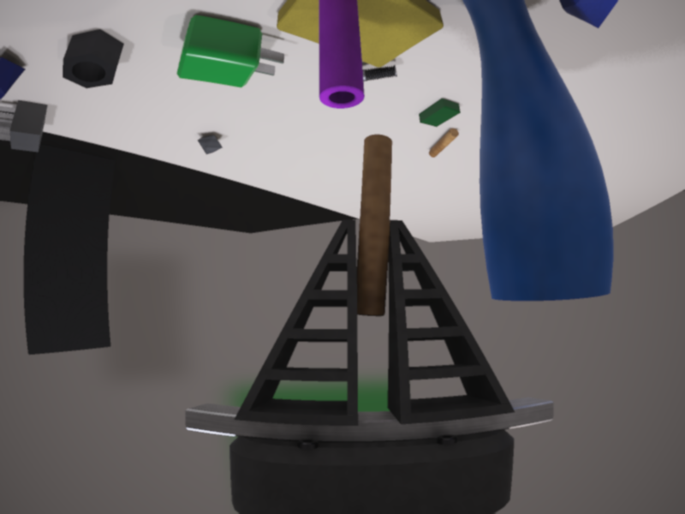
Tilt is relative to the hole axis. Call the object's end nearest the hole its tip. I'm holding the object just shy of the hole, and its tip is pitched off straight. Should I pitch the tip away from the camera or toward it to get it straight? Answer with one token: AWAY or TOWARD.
TOWARD
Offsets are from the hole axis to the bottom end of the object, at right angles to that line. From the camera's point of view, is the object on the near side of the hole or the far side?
The near side.
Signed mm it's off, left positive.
-11.4 mm
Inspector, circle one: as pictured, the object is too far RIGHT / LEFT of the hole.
Right
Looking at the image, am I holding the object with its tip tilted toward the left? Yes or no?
No
